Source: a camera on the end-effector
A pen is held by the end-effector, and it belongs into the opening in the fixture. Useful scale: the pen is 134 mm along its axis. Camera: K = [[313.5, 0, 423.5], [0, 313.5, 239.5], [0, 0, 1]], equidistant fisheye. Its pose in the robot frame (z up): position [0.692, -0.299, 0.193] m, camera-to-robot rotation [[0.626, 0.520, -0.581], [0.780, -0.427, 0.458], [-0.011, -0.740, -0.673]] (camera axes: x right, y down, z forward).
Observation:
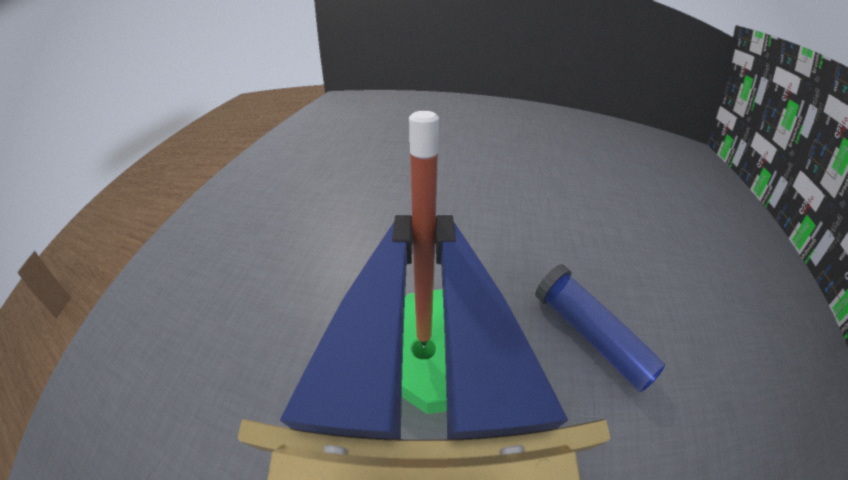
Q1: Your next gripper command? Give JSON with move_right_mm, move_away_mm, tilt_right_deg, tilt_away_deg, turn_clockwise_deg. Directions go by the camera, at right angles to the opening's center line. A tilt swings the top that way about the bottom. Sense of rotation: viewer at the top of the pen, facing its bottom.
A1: {"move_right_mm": 0.0, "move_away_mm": 0.8, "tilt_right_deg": -1, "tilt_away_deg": 0, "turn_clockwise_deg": 0}
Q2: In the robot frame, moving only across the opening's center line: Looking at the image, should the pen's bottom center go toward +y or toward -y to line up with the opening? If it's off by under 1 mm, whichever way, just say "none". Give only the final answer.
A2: none
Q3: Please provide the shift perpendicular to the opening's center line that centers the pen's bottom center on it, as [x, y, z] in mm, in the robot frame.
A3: [-0.6, 0.5, 0.0]
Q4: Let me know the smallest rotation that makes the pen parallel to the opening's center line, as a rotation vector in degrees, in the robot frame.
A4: [1, 0, 0]
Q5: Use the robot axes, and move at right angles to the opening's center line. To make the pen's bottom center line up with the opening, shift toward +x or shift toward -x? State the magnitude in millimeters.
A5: -x, 0.6 mm
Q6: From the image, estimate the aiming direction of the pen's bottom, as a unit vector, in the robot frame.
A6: [0.00, -0.01, -1.00]
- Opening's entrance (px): (424, 348)
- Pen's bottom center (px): (424, 346)
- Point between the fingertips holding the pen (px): (423, 226)
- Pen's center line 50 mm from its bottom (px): (424, 295)
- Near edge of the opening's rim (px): (424, 358)
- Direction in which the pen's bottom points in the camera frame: [0.00, 0.74, 0.67]
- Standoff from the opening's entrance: 3.3 mm
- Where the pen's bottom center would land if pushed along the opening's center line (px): (424, 349)
